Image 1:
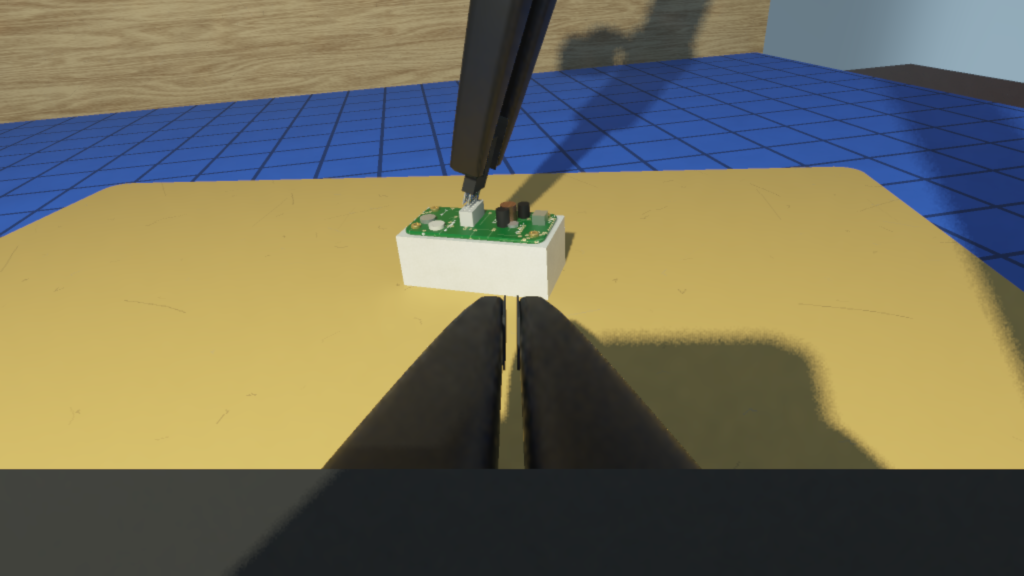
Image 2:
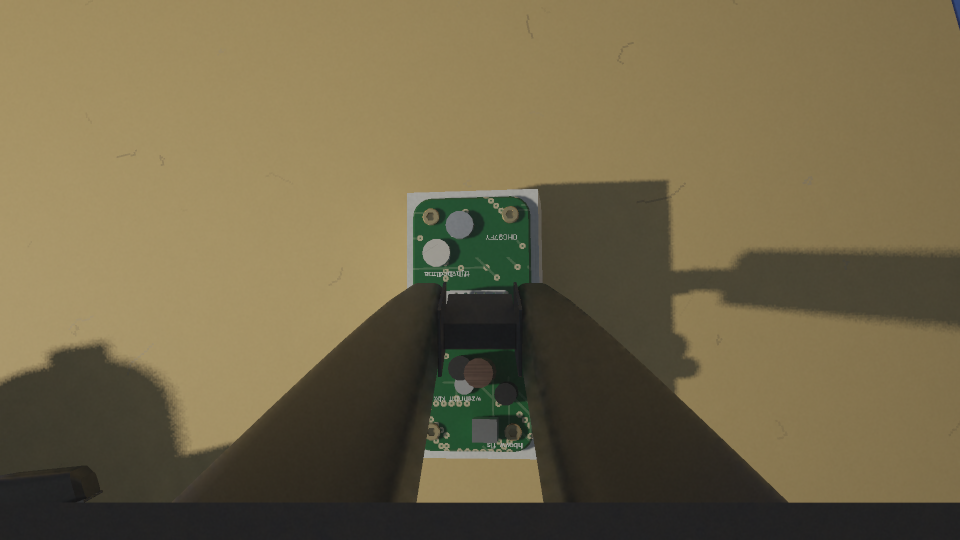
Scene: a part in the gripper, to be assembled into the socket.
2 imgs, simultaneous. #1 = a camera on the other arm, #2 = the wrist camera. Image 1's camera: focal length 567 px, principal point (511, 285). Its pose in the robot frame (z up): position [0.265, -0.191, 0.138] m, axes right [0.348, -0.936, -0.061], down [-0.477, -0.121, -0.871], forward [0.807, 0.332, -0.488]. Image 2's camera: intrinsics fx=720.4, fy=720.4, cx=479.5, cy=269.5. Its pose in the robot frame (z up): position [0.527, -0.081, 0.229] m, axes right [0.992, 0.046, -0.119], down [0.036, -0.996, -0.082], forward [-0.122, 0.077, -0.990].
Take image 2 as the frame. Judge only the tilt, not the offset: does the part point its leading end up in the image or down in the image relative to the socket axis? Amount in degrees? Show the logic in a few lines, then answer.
Leading end at (479, 298)
30 mm back along its center line: (479, 332)
If it were straight, that would be at (464, 293)
The difference has a component of 39.0 px down in the image
At about 4.42 px/mm, that's 39.0 / 4.42 = 8.8 mm
Its back end leans asin(8.8 / 30) = 17° that way, so its leading end points up in the image
Answer: 17° up
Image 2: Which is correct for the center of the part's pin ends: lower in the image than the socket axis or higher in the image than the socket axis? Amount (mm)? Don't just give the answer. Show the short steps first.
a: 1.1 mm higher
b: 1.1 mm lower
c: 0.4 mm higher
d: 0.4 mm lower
Leading end at (479, 298), socket at (475, 302)
Gap along the axis ≈ 1.4 mm
Pushed straight in, it lands at (480, 299)
Its miss has a component of 3.9 px up in the image
Scale that way ≈ 3.71 px/mm
Offset = 3.9 / 3.71 = 1.1 mm
Answer: a
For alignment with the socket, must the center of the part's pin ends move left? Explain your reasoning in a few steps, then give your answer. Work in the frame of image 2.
Leading end at (479, 298), socket at (475, 302)
Gap along the axis ≈ 1.4 mm
Pushed straight in, it lands at (480, 299)
Its miss has a component of 5.4 px right
Scale that way ≈ 3.68 px/mm
Offset = 5.4 / 3.68 = 1.5 mm
Answer: yes
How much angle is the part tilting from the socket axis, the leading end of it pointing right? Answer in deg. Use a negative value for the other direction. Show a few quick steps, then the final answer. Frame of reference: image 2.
Leading end at (479, 298)
30 mm back along its center line: (479, 332)
If it were straight, that would be at (464, 293)
The difference has a component of 14.9 px right
At about 4.38 px/mm, that's 14.9 / 4.38 = 3.4 mm
Its back end leans asin(3.4 / 30) = 7° that way, so its leading end points left
Answer: -7
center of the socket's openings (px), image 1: (471, 205)
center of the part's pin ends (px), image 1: (470, 201)
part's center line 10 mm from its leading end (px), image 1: (474, 182)
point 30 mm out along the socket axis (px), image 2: (458, 298)
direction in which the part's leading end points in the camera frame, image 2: [0.00, -0.21, 0.98]
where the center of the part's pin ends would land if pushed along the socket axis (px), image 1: (470, 204)
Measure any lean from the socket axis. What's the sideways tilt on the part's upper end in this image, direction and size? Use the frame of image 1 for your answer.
Right, 18°
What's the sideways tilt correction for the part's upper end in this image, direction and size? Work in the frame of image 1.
Left, 18°
